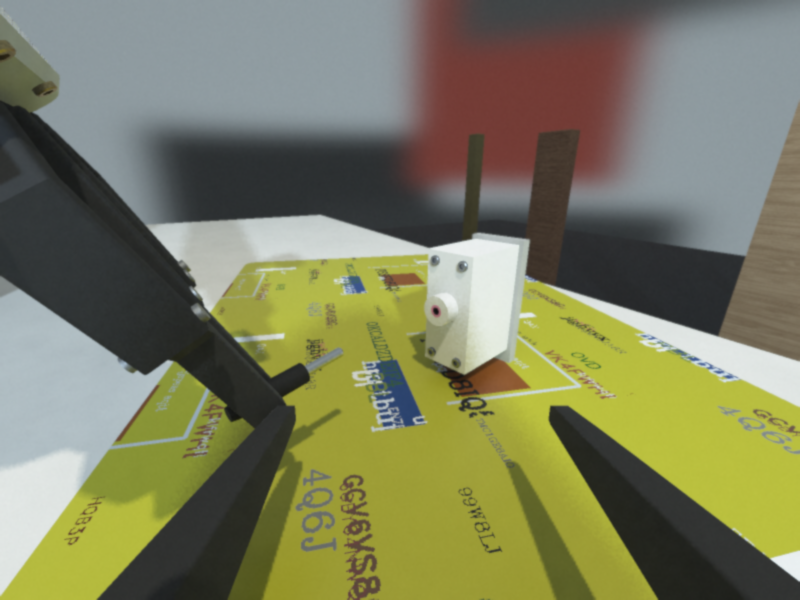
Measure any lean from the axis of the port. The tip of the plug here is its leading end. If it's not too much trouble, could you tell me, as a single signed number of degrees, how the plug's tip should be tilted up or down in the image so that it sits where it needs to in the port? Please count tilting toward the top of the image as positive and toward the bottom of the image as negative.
-7°

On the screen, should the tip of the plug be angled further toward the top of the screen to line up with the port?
No

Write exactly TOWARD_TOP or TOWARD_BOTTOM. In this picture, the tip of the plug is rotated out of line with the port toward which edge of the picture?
TOWARD_TOP

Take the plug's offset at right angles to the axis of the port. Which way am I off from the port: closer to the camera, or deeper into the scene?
Closer to the camera.
